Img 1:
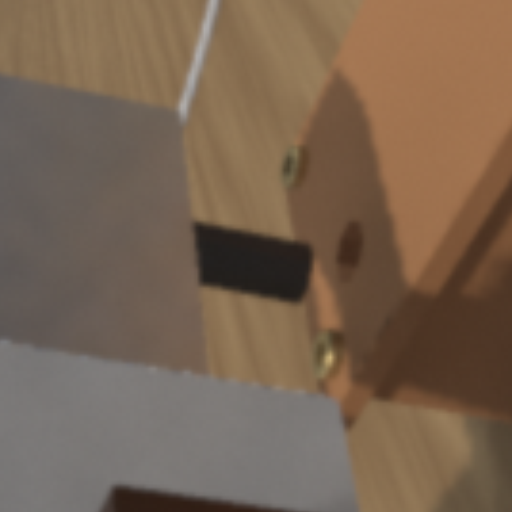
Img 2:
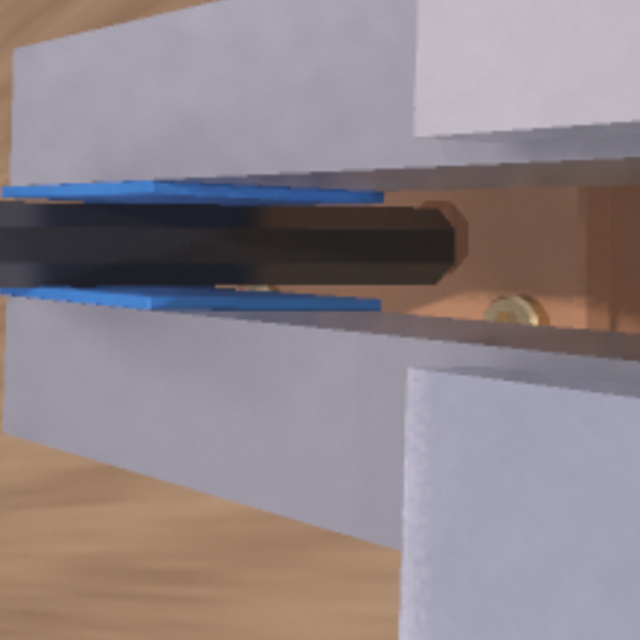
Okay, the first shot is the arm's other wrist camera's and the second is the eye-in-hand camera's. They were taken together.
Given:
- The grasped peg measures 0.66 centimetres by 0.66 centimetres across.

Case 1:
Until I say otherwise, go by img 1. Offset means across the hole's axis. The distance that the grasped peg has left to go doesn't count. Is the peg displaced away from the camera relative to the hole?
No
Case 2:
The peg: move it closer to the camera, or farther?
Farther
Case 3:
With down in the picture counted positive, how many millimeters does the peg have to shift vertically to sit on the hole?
-3 mm
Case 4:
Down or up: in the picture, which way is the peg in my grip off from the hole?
down
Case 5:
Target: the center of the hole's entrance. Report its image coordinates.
(349, 251)
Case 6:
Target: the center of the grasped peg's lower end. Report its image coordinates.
(302, 274)
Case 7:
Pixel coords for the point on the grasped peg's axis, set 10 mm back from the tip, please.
(213, 256)
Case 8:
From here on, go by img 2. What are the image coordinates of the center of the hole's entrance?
(436, 238)
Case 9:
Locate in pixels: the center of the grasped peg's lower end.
(425, 245)
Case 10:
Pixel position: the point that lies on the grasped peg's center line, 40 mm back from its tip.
(17, 244)
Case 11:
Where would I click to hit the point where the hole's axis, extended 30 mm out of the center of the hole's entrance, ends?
(161, 236)
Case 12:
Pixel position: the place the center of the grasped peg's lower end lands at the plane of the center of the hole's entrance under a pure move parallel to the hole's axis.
(476, 245)
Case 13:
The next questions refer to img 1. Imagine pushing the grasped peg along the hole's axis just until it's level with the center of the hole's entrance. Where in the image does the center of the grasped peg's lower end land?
(352, 283)
